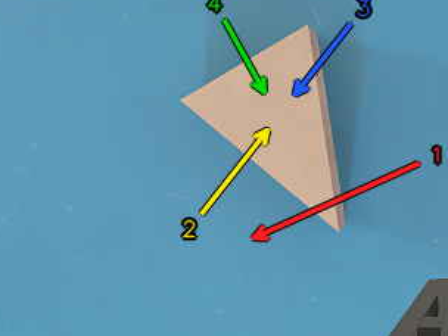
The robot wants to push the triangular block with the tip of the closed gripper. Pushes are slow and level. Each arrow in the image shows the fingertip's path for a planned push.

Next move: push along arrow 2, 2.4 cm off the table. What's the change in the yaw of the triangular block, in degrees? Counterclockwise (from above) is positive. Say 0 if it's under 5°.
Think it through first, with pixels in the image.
The push goes from (202, 212) to (267, 130).
In the image, it goes mostly up.
The center of mass is at (281, 118).
The push's line passes through the center of mass.
Pushing up, through the center of mass, slides it with almost no turn.
Answer: 0
